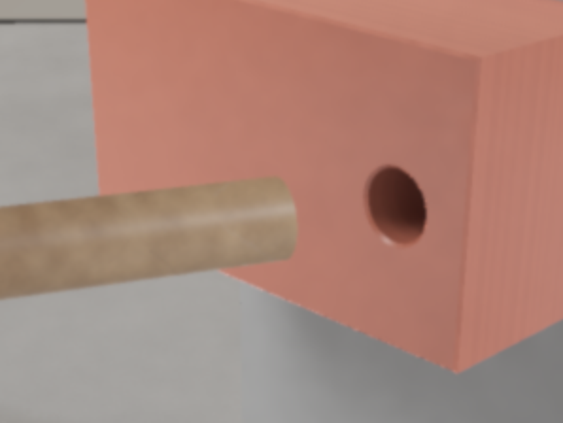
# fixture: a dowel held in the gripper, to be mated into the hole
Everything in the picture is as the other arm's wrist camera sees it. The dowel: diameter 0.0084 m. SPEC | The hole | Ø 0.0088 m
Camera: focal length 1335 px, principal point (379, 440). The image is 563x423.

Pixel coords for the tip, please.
(279, 218)
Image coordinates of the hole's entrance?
(394, 206)
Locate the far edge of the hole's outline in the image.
(368, 215)
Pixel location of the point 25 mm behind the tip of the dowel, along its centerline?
(31, 249)
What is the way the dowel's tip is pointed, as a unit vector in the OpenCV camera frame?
[0.88, -0.19, 0.43]
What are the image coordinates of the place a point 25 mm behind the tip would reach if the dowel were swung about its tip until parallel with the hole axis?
(77, 289)
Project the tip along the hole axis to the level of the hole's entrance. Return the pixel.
(406, 174)
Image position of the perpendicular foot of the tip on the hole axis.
(269, 253)
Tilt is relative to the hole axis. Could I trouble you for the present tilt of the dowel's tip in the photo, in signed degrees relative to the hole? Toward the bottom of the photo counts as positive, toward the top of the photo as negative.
+11°
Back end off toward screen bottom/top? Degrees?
Toward screen top, 11°
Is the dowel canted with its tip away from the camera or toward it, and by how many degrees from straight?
Tip toward the camera, 17°
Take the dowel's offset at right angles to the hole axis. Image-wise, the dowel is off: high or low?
High
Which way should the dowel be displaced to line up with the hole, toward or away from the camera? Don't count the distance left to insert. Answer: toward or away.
away
